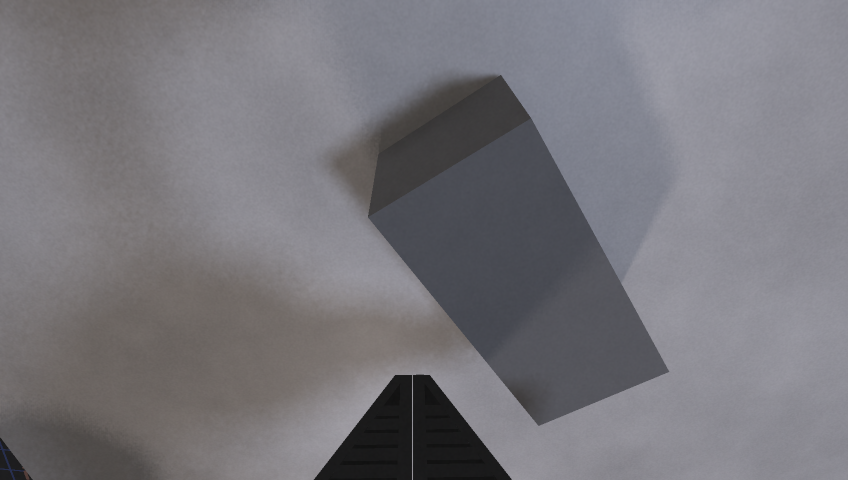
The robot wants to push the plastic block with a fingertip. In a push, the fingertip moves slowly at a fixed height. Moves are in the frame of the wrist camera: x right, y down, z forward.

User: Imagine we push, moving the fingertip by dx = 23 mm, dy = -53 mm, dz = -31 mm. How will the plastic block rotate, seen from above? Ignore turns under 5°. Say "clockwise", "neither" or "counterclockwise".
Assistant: clockwise
